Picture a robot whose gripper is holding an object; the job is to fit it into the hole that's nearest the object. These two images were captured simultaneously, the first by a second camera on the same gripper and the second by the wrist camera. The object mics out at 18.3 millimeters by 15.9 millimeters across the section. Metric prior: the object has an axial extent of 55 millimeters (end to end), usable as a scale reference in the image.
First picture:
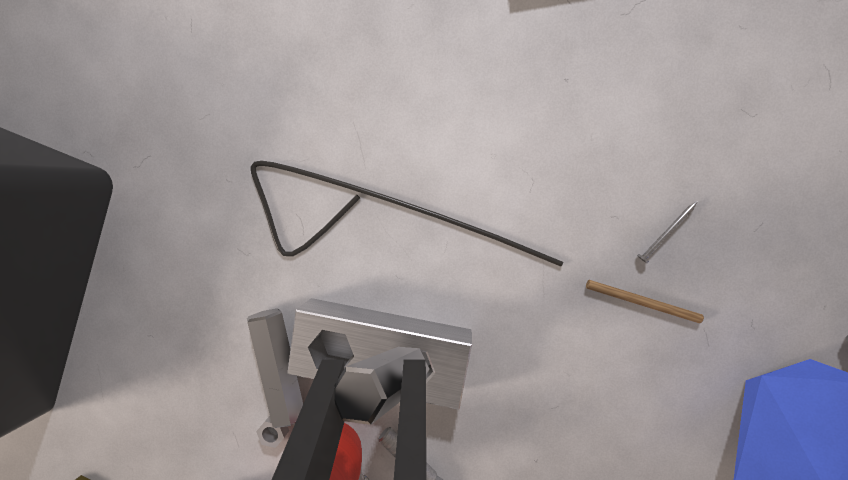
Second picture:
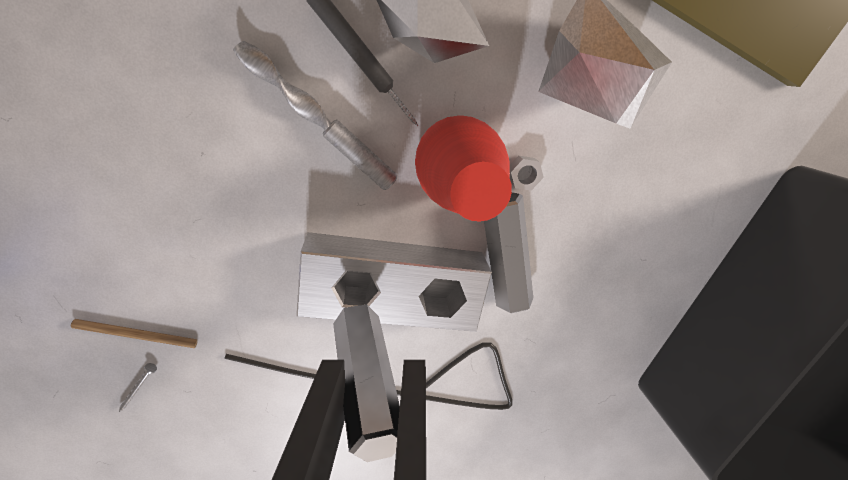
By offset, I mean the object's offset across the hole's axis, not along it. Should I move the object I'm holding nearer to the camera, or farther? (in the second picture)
I should move it nearer.

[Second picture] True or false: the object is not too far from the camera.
False

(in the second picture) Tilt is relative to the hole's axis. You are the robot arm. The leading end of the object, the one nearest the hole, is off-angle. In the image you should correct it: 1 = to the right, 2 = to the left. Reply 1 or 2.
1

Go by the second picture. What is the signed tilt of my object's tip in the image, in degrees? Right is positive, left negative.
-11°

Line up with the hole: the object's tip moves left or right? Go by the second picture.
left

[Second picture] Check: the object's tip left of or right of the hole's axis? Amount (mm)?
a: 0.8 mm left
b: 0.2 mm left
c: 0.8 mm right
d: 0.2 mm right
c

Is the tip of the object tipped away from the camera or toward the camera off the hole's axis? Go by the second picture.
toward

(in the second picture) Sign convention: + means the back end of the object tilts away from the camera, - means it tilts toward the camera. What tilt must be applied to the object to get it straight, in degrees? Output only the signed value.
-13

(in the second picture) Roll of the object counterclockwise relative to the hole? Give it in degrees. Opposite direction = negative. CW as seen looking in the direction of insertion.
9

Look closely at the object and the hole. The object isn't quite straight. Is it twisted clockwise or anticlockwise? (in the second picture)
anticlockwise
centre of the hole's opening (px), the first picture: (412, 368)
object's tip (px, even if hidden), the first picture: (408, 366)
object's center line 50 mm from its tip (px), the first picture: (362, 392)
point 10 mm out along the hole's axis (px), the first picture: (409, 378)
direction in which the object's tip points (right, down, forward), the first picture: [0.25, 0.12, 0.96]
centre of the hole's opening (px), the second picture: (356, 290)
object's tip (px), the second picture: (356, 317)
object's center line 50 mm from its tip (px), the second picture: (376, 434)
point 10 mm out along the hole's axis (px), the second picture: (355, 302)
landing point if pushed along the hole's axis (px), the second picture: (357, 302)
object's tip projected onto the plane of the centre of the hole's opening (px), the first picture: (412, 355)

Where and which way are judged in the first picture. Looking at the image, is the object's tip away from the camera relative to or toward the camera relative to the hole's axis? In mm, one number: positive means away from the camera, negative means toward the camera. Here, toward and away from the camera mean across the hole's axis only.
-5.6

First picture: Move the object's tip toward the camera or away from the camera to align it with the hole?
away

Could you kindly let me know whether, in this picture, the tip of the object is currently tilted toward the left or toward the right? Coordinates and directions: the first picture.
The tip is tilted toward the right.

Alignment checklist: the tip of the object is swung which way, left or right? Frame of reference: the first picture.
right

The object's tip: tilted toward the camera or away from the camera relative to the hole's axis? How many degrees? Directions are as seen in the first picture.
away, 11°

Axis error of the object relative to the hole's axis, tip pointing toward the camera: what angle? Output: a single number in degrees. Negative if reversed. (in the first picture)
-11
